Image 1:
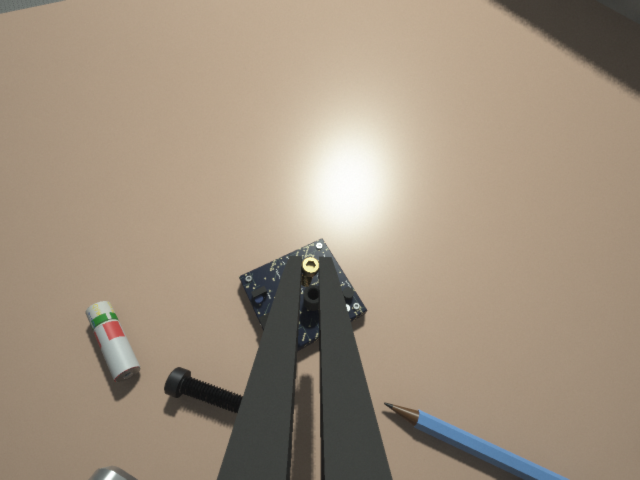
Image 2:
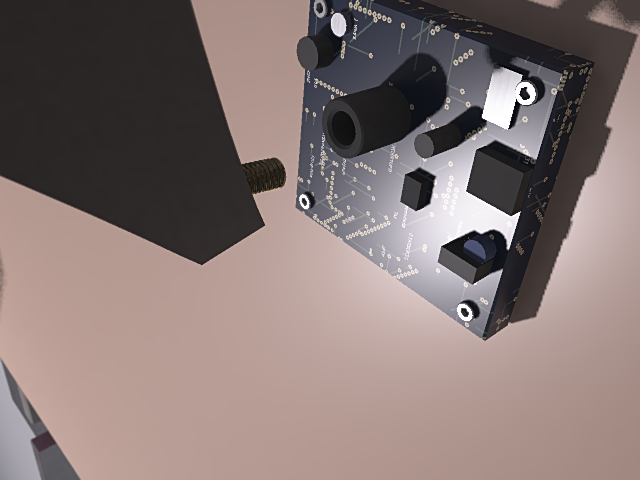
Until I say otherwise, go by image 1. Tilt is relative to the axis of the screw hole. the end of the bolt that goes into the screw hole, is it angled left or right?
left

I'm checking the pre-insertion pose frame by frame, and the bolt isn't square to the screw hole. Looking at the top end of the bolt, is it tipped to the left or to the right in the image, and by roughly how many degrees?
To the right, about 6°

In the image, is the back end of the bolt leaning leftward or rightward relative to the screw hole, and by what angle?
Rightward, 6°

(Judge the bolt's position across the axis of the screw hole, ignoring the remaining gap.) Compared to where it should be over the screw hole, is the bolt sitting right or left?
left

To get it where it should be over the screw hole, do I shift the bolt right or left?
right

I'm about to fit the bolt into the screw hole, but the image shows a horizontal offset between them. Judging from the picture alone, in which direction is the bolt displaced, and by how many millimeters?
Left, 4.7 mm.
